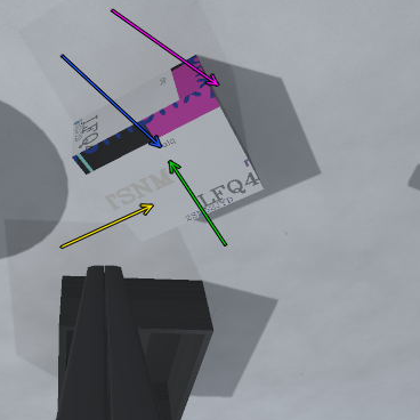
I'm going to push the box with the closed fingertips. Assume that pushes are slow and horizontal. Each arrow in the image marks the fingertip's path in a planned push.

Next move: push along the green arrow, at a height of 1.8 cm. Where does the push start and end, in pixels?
From [225, 244] to [170, 162]

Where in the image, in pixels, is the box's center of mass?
[166, 155]

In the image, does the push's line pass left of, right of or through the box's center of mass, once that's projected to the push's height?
Through it

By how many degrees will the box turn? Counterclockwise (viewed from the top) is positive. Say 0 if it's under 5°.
0
